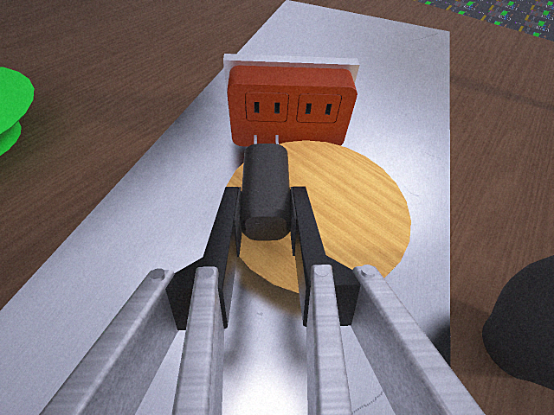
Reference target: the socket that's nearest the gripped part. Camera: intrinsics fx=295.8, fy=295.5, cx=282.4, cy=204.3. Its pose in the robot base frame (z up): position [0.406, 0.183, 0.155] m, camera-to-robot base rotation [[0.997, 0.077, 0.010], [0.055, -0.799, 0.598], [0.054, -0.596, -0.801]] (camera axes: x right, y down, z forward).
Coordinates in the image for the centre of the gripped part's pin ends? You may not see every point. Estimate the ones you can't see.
(266, 138)

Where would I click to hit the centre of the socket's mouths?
(266, 107)

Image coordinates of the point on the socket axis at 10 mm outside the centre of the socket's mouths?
(266, 117)

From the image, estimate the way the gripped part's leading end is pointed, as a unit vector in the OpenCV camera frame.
[-0.03, -0.81, 0.59]

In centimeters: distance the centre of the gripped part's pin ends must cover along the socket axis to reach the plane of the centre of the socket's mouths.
2.1 cm

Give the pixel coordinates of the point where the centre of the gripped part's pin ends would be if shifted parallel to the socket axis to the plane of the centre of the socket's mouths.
(266, 116)

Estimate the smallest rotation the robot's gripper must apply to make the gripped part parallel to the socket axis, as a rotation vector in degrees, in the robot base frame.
[0, 0, 0]

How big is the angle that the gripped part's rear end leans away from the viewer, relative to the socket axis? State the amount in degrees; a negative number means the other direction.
0

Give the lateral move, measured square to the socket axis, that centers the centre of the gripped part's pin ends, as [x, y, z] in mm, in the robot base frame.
[0.3, 0.0, 6.8]

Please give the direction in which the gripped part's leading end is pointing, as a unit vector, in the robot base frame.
[-0.09, 1.00, 0.01]

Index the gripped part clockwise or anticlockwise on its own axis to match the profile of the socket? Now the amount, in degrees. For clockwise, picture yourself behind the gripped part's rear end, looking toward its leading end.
clockwise, 1 deg

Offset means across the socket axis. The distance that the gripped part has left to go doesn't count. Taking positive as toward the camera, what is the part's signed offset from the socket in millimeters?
-7 mm

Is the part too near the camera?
No
